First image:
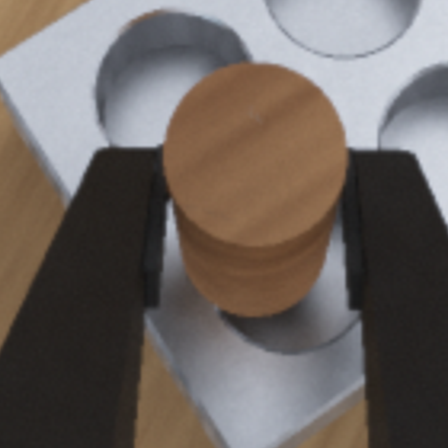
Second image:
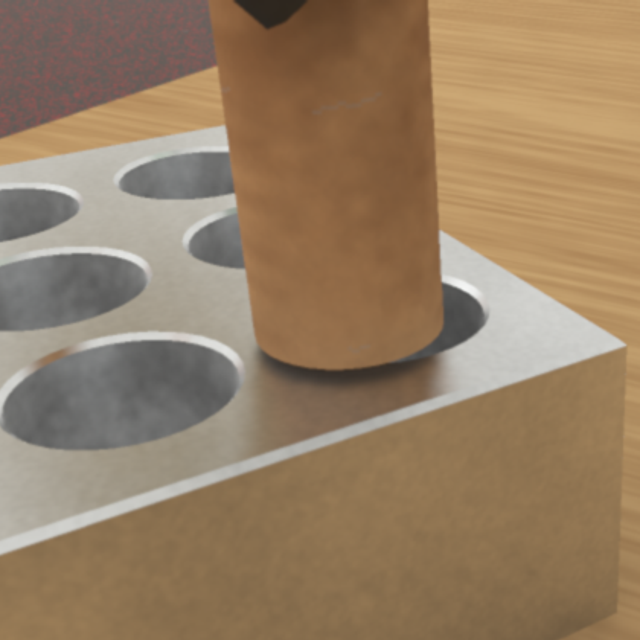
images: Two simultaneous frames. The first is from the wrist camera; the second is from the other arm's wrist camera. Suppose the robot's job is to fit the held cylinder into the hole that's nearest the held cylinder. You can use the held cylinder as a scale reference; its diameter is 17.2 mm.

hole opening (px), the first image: [290, 263]
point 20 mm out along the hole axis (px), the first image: [294, 232]
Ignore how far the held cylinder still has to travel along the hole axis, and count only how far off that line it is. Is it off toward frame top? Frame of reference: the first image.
Yes
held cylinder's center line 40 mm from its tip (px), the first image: [255, 168]
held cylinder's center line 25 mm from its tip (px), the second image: [324, 49]
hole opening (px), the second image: [382, 312]
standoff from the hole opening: 1 mm
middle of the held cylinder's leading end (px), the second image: [349, 324]
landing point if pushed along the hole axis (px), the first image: [254, 241]
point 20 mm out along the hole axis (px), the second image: [366, 105]
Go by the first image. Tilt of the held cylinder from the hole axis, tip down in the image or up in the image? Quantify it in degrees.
0°
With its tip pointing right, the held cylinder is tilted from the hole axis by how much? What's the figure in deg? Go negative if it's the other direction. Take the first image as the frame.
0
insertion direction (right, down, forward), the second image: [0.01, 0.87, 0.49]
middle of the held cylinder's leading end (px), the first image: [254, 240]
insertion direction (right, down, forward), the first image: [-0.02, 0.41, 0.91]
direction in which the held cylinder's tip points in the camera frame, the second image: [0.01, 0.87, 0.49]
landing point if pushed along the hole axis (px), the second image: [350, 333]
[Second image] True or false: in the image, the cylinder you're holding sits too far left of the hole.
True
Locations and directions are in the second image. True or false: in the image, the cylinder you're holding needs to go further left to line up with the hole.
False
